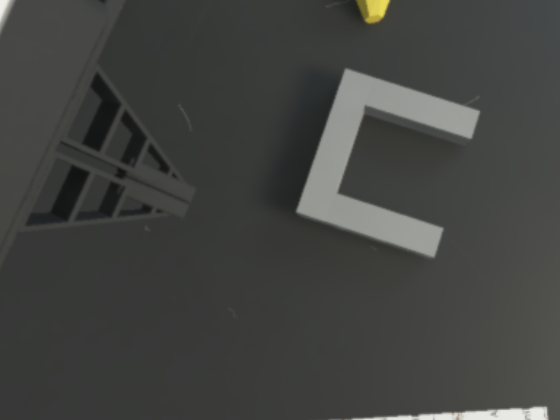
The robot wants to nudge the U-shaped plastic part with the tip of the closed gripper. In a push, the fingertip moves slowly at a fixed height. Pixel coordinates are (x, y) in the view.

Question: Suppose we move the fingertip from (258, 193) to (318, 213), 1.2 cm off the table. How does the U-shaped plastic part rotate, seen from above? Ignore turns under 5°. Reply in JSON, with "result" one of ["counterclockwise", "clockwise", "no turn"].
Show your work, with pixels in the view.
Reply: In the view, it goes mostly right.
The center of mass is at (374, 160).
The push's line passes below the center of mass.
Pushing right, below the center of mass, turns it counterclockwise.
Answer: {"result": "counterclockwise"}
